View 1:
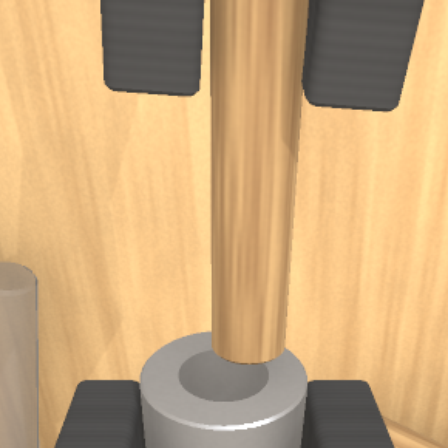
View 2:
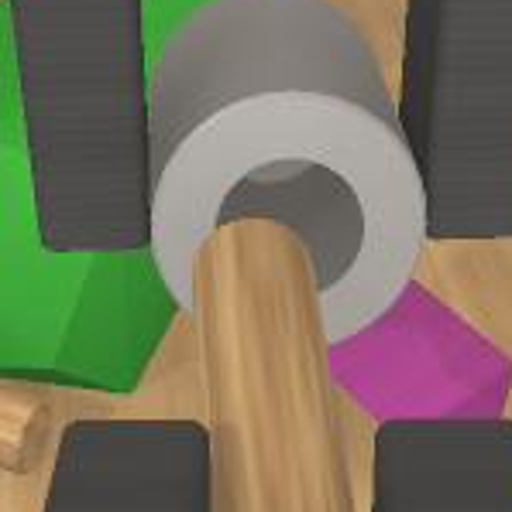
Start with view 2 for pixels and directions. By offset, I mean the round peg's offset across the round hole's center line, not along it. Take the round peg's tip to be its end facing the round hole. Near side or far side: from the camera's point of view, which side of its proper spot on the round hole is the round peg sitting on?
Far side
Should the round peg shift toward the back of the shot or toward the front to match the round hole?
Toward the front
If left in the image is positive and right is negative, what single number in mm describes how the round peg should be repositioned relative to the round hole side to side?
-3.8 mm
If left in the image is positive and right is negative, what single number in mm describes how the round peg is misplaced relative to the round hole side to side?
+3.8 mm
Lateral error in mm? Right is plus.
-3.8 mm
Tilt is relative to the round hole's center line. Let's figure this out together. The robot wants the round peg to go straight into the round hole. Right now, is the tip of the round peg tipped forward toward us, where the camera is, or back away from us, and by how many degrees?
Forward toward us, 5 degrees.
